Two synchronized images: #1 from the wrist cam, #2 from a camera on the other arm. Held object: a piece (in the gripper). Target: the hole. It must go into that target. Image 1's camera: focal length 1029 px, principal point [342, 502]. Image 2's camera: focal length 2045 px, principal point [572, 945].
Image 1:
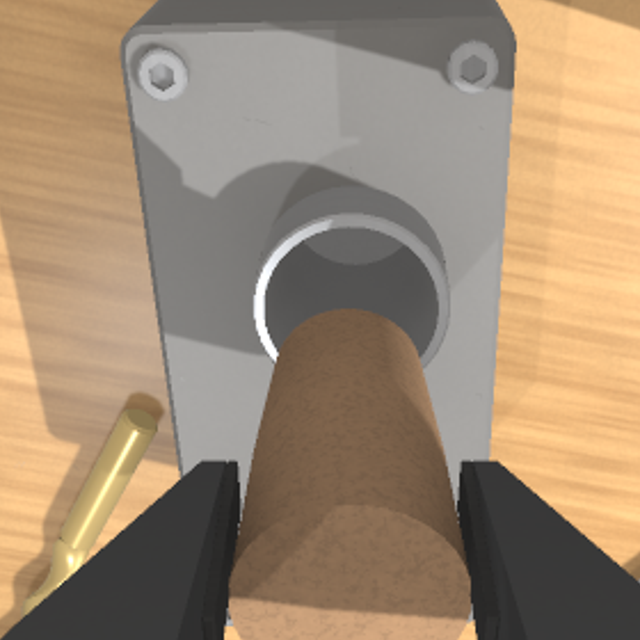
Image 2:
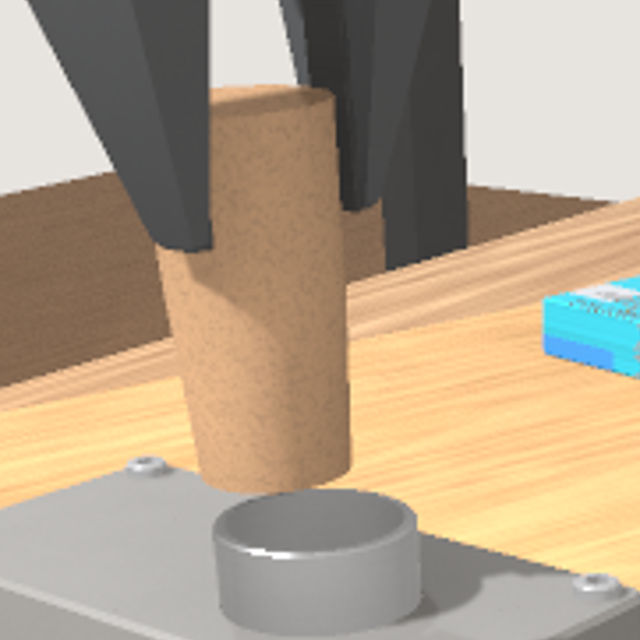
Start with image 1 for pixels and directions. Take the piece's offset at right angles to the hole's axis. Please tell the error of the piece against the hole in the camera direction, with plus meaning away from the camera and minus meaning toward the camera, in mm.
+7 mm

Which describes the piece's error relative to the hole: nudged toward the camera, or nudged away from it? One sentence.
It's nudged away from the camera.

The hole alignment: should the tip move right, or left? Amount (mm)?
0 mm

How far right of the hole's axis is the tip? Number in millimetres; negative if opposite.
0

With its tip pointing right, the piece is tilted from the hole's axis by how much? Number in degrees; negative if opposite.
-1
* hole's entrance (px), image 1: [350, 312]
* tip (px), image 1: [348, 376]
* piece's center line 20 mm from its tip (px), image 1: [348, 460]
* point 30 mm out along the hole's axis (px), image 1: [346, 428]
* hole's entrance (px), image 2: [314, 519]
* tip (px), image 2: [276, 469]
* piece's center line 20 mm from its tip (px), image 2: [258, 314]
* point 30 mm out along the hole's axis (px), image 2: [295, 282]
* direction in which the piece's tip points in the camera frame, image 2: [0.04, 0.86, 0.51]
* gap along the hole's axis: 5 mm
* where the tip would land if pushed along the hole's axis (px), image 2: [280, 508]
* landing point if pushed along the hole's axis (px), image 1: [348, 358]
